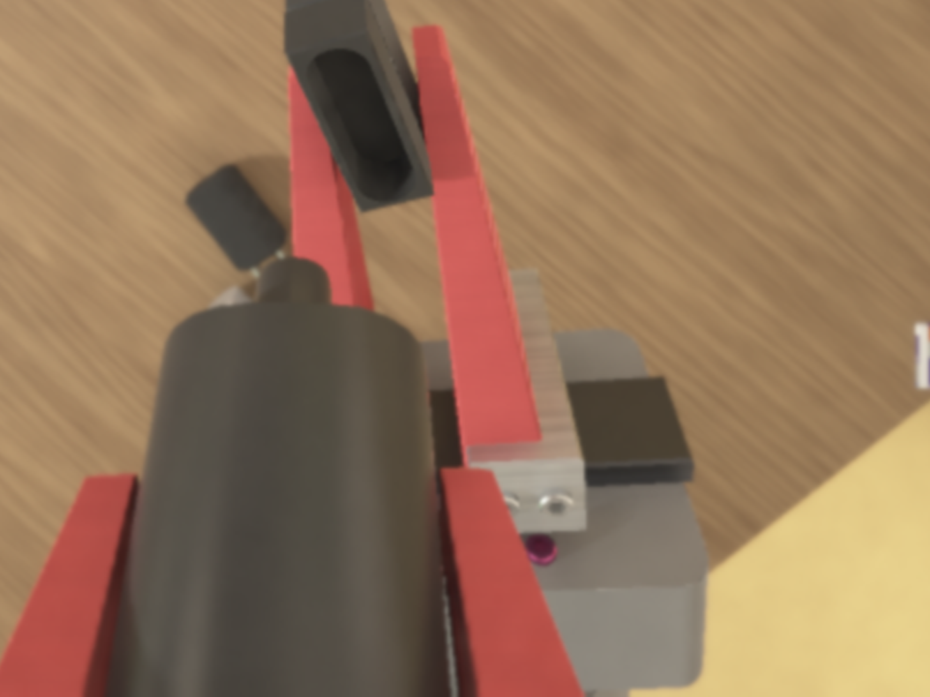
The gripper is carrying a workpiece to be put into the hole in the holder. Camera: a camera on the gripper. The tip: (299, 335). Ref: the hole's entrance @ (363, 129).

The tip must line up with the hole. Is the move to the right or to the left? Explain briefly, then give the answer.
Tip at (299, 335), hole at (363, 129)
Gap along the axis ≈ 27.8 mm
Pushed straight in, it lands at (298, 152)
Its miss has a component of 65.6 px to the left
Scale that way ≈ 7.79 px/mm
Offset = 65.6 / 7.79 = 8.4 mm
Answer: right

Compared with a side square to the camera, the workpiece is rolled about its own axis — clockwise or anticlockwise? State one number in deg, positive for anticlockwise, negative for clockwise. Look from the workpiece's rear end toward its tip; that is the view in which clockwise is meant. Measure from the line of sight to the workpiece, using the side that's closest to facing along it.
5

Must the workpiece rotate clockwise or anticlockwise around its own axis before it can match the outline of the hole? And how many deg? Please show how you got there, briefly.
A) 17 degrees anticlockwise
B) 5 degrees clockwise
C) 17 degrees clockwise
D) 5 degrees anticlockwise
Across its tip, its midline runs from (265, 335) to (333, 336)
Matched to the hole, that would run from (268, 341) to (331, 330)
So it's rolled about 17° clockwise
Answer: A

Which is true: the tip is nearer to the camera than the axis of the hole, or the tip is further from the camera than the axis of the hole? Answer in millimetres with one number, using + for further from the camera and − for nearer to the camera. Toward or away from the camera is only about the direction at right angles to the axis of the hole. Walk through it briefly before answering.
Tip at (299, 335), hole at (363, 129)
Gap along the axis ≈ 27.8 mm
Pushed straight in, it lands at (298, 152)
Its miss has a component of 20.7 px further from the camera
Scale that way ≈ 5.69 px/mm
Offset = 20.7 / 5.69 = 3.6 mm
Answer: 3.6

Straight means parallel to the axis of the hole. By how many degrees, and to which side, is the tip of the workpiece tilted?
2° to the right

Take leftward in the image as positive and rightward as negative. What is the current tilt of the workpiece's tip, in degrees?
-2°
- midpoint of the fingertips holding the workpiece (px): (289, 502)
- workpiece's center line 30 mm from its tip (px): (286, 649)
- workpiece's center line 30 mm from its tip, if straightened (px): (300, 649)
